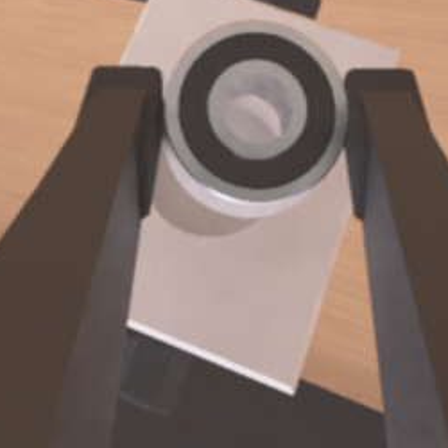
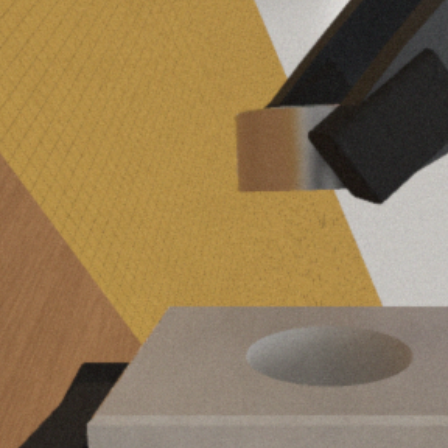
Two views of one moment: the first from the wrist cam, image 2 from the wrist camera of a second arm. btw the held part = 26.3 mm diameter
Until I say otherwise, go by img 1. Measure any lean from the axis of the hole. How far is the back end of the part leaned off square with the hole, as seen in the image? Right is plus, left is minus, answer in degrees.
7.6°
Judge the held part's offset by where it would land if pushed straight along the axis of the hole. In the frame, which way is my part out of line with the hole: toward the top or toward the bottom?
bottom
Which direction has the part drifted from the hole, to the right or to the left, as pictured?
It has drifted to the right.
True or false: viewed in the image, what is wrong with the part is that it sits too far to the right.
True
